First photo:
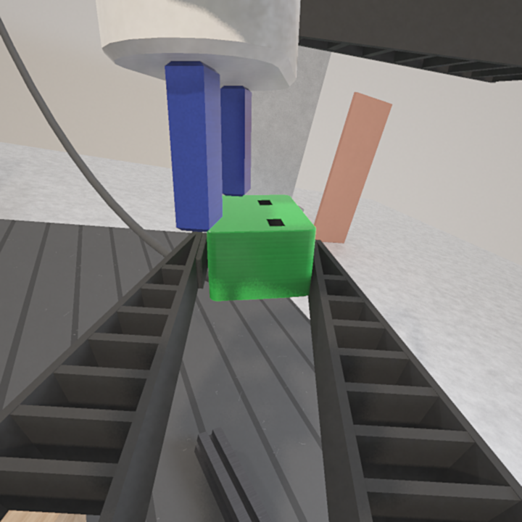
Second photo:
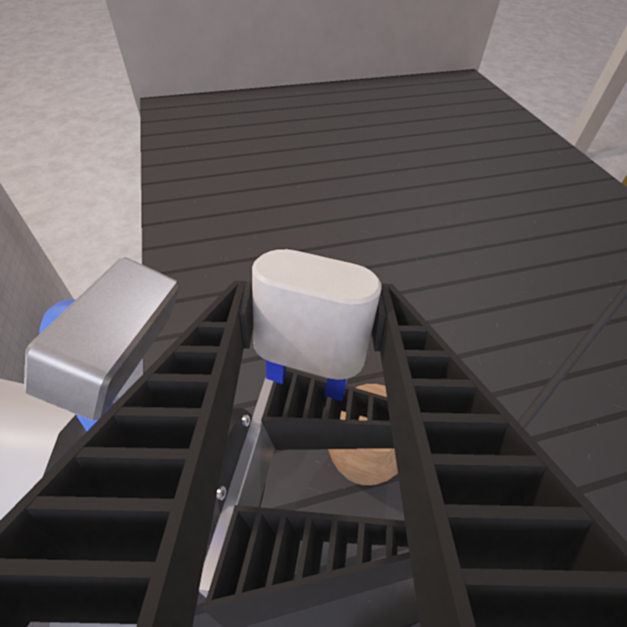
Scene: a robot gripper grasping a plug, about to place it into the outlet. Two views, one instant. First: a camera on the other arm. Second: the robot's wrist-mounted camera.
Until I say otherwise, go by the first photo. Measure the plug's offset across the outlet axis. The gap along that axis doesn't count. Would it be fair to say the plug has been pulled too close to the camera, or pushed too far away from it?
pulled
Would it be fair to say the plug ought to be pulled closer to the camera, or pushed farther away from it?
pushed
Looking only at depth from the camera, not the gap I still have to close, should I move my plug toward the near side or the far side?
Toward the far side.
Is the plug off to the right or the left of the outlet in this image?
The left
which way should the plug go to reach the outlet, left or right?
right
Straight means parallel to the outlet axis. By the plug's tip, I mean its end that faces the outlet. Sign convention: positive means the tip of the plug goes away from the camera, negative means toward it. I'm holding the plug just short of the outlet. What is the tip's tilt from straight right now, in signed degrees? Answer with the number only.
-4
